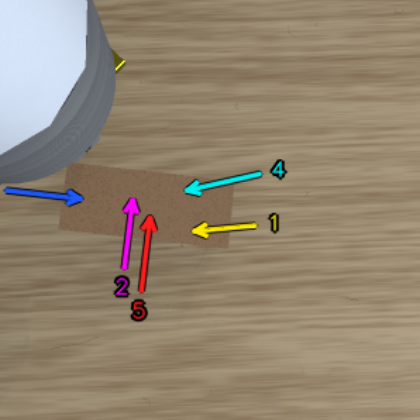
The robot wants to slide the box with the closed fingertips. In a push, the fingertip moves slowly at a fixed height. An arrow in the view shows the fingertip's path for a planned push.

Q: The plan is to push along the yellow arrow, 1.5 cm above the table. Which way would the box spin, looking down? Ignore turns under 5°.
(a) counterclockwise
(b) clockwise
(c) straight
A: b

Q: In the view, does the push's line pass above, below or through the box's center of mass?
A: Below it

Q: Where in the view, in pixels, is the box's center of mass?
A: (150, 207)

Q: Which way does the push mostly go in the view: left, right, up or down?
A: left

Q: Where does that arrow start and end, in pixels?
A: From (254, 225) to (194, 231)
